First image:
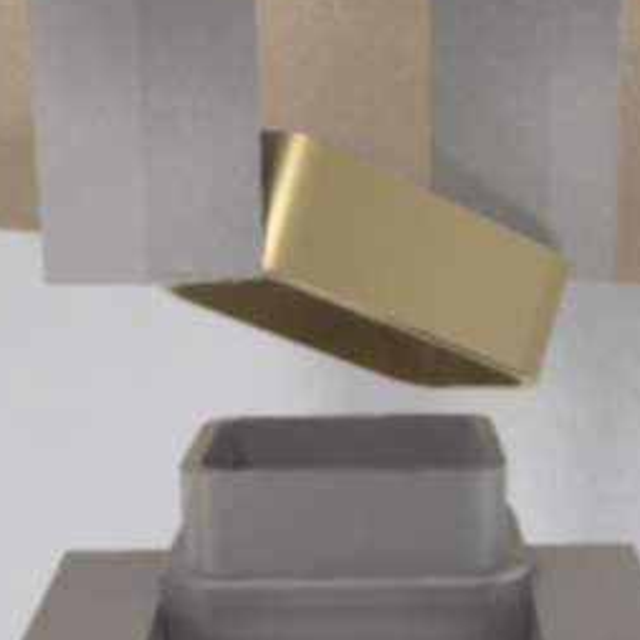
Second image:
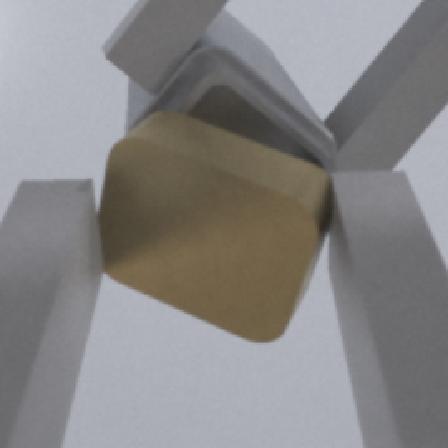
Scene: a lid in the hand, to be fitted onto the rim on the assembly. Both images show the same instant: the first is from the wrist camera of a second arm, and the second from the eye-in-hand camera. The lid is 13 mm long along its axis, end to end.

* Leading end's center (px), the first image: (342, 336)
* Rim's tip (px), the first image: (344, 441)
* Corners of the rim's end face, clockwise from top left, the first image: (207, 416), (489, 412), (510, 470), (172, 475)
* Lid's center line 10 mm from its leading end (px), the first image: (370, 243)
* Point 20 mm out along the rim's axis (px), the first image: (339, 238)
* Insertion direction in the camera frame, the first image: [0.02, 0.95, 0.32]
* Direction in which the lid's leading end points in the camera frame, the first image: [-0.28, 0.96, -0.04]
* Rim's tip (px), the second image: (238, 167)
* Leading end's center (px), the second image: (225, 208)
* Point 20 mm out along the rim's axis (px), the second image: (252, 210)
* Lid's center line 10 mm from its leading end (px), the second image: (203, 235)
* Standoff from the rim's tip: 9.8 mm
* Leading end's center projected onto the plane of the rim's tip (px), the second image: (220, 187)
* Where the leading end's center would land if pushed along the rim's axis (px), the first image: (345, 429)
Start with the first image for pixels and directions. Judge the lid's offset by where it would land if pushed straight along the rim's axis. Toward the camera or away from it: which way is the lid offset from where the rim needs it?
Away
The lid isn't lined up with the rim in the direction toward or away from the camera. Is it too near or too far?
Too far
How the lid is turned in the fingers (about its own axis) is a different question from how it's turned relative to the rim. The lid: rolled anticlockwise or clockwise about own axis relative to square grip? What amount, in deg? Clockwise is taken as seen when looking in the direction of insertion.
Clockwise, 15°
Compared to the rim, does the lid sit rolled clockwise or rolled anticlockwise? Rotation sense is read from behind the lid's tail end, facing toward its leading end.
Anticlockwise
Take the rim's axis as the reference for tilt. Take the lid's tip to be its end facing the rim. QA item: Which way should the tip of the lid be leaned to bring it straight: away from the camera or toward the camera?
The tip should be leaned 21° away from the camera.
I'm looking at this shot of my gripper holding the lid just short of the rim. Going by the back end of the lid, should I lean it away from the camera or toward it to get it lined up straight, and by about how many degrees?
Toward the camera, 21°
